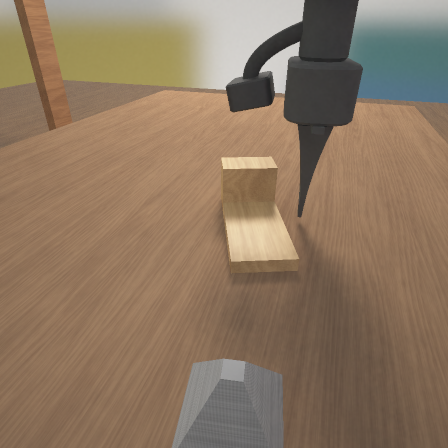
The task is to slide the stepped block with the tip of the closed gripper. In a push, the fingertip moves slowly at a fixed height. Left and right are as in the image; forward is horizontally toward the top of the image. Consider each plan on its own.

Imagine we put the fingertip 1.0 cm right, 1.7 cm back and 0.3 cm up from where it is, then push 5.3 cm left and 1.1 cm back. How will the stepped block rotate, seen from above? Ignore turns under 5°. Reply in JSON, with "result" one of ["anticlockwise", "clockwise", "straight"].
{"result": "clockwise"}

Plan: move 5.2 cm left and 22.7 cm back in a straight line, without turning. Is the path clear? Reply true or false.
false

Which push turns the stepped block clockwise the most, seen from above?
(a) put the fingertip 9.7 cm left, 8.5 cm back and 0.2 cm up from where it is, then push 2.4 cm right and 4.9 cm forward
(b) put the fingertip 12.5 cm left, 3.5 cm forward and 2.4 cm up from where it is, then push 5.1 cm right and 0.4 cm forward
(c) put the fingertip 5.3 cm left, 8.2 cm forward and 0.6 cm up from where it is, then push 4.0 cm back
(b)

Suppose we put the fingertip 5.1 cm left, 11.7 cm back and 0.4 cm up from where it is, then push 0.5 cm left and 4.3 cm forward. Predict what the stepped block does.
It slides along with almost no turn.

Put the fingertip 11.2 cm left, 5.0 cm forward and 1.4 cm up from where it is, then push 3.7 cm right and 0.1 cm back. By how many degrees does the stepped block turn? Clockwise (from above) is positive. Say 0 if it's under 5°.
9

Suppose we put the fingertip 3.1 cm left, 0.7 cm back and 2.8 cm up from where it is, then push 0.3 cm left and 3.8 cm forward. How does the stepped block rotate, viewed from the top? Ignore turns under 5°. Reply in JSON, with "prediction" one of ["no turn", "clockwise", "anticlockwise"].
{"prediction": "anticlockwise"}

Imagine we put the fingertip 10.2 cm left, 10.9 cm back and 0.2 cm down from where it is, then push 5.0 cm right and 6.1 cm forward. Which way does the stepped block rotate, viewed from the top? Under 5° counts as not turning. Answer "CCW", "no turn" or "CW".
CCW

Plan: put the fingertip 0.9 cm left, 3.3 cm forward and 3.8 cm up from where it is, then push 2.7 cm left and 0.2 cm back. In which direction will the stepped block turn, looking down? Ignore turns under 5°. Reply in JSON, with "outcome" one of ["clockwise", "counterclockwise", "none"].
{"outcome": "counterclockwise"}

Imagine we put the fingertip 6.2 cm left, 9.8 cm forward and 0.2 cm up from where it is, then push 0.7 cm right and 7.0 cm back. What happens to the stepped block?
It slides along with almost no turn.

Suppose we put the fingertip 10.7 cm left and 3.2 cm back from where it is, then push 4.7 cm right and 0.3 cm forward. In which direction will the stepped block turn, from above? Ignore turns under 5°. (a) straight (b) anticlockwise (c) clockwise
b

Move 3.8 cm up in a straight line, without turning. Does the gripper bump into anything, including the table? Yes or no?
No

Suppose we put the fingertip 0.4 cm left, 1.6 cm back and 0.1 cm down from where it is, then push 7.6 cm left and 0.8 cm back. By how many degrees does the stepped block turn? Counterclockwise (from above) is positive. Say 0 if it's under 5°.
-45

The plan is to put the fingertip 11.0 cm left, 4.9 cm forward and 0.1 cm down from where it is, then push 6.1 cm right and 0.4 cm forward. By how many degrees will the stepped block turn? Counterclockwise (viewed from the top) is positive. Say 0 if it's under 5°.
-25
